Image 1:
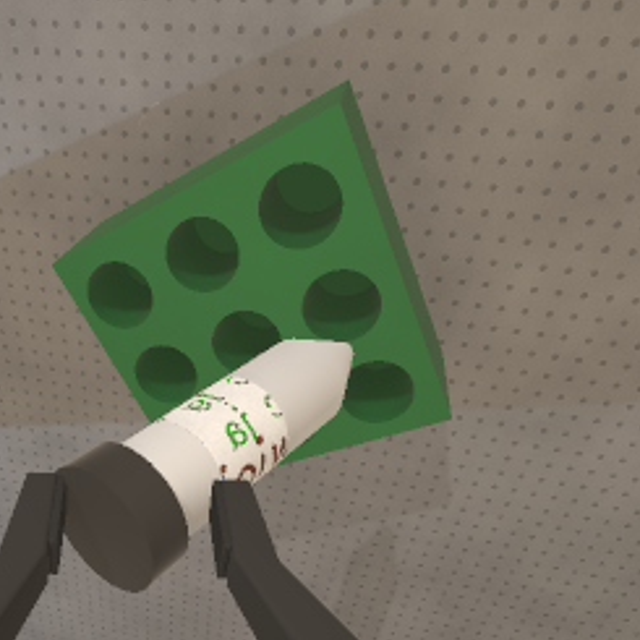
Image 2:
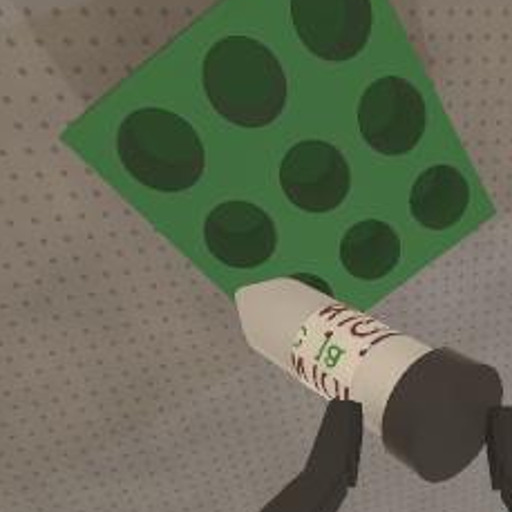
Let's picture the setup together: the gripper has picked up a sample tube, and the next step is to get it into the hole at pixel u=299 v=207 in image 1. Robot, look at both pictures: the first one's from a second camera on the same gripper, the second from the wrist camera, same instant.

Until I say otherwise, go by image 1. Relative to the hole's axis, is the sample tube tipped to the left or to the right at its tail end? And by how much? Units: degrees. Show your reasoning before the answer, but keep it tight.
Leading end at [343, 352]
50 mm back along its center line: [240, 427]
If it were straight, that would be at [331, 451]
The difference has a component of 93.6 px to the left
At about 4.27 px/mm, that's 93.6 / 4.27 = 21.9 mm
Its tail end leans asin(21.9 / 50) = 26° that way, so its leading end points to the right
So: left, 26°
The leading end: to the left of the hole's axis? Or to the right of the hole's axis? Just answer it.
right
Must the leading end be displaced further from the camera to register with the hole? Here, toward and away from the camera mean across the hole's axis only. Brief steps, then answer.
Image 1: leading end at [343, 352], hole at [299, 207]
Image 2: leading end at [243, 296], hole at [303, 302]
Let g be the gap along the axis, d the offset away from image 1's camera, and s the offset to the right in image 1
s ≈ 22.6 mm
In image 1 it looks 32.0 mm out along the axis: 0.27 g + 0.94 d - 0.18 s = 32.0
In image 2 it looks -6.9 mm out along the axis: 0.44 g - 0.88 d - 0.16 s = -6.9
Solving: g = 44.0 mm, d = 25.7 mm
So: no
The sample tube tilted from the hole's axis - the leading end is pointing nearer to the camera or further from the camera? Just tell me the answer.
nearer
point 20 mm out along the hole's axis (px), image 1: [292, 226]
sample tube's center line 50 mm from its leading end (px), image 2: [334, 349]
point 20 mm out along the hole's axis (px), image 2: [310, 323]
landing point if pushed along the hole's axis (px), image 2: [237, 248]
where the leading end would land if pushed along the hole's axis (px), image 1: [350, 294]
